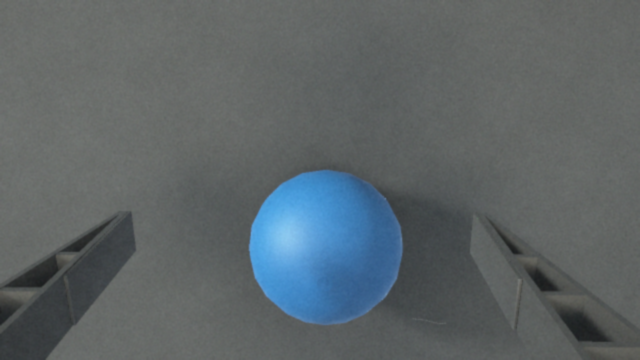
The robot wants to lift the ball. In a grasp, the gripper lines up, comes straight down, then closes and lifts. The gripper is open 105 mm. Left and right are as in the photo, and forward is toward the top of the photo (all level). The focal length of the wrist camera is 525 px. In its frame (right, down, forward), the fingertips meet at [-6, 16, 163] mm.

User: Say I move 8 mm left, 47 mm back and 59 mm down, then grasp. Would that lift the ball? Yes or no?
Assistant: Yes

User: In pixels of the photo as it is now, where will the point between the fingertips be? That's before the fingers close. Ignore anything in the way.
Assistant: [291, 273]

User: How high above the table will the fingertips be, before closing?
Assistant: 43 mm

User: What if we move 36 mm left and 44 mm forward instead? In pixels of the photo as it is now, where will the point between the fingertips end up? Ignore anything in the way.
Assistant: [174, 88]

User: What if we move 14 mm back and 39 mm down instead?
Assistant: [307, 223]

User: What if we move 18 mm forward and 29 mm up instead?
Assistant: [293, 213]

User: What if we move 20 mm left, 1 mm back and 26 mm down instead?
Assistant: [248, 203]
